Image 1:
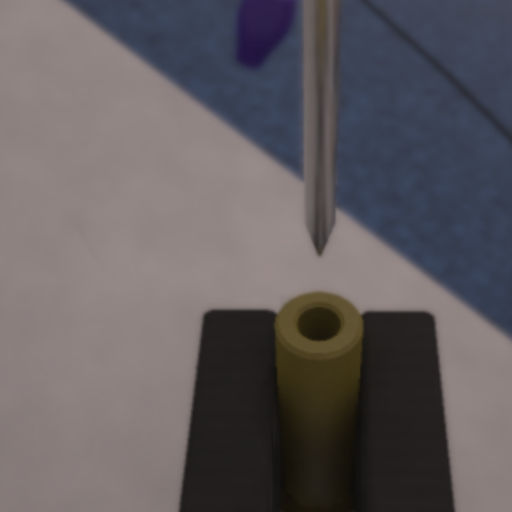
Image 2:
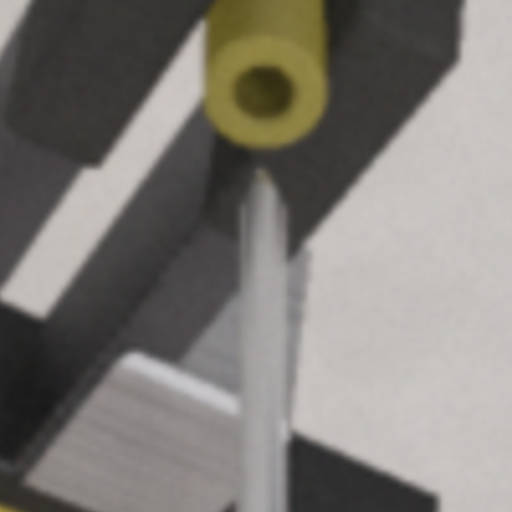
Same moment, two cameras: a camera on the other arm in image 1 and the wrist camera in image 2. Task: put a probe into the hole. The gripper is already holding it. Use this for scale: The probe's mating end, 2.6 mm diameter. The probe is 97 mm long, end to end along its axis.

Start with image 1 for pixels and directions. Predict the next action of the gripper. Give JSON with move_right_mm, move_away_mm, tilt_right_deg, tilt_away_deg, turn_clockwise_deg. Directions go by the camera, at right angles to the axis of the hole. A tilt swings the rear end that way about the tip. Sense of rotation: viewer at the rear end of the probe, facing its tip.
{"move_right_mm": 0.0, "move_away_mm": 0.0, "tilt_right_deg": 0, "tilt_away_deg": 0, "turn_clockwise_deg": 0}
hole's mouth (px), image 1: [319, 321]
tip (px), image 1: [319, 255]
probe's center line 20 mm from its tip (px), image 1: [321, 45]
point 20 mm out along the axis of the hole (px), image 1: [320, 145]
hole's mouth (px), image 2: [263, 96]
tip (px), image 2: [262, 171]
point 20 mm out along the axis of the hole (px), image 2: [261, 283]
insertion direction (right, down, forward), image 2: [-0.01, -0.77, 0.64]
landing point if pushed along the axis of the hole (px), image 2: [263, 96]
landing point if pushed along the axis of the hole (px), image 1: [319, 321]
